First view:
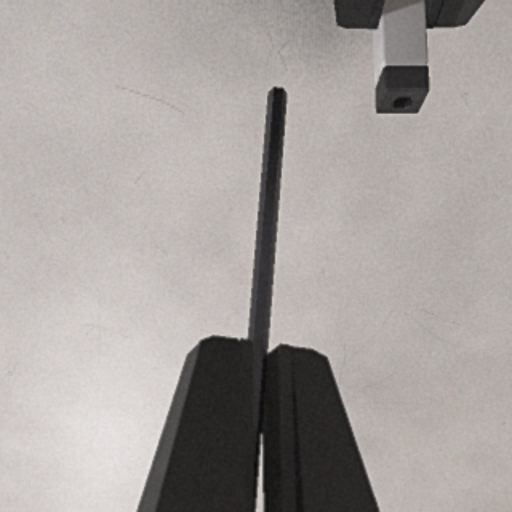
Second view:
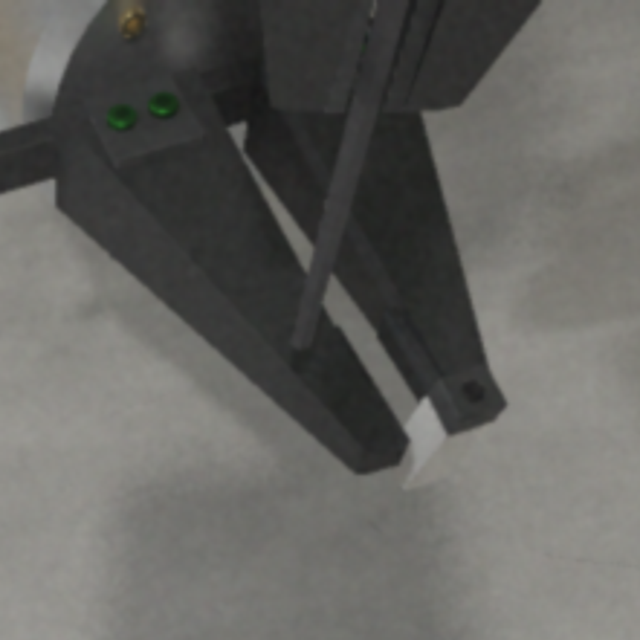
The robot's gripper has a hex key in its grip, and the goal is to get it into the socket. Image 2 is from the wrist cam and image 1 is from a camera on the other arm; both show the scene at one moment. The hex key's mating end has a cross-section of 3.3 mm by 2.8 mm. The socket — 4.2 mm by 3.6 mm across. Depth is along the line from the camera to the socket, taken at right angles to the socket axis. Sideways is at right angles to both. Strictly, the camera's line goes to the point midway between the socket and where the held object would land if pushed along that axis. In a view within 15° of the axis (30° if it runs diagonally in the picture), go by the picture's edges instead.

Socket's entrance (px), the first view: x=402, y=103
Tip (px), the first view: x=277, y=91
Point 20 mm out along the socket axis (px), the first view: x=406, y=203
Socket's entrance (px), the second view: x=473, y=391
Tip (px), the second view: x=301, y=341
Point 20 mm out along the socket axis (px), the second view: x=534, y=314
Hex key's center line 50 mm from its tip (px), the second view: x=376, y=62
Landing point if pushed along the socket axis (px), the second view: x=290, y=364
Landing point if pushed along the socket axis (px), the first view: x=277, y=57
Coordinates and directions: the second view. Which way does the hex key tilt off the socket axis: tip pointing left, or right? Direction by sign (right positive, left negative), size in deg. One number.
+6
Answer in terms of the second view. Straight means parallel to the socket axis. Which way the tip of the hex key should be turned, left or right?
It should be turned to the left.
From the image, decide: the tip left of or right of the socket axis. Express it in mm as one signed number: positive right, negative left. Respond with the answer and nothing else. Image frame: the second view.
-25
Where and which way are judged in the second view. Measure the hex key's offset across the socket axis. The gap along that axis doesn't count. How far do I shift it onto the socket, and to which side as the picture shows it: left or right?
25 mm to the right
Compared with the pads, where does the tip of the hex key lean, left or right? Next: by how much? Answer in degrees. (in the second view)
Right, 3°
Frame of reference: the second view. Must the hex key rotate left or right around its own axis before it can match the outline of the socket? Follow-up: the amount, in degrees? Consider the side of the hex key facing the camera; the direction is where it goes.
Unclear from this view: somewhere between 5° left and 25° right. I'd look again from closer, or from another side.
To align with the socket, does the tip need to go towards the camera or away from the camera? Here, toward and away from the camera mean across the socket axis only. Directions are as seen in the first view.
Away
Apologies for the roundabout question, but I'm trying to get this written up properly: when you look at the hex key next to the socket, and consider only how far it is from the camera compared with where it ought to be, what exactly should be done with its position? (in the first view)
Move it farther from the camera
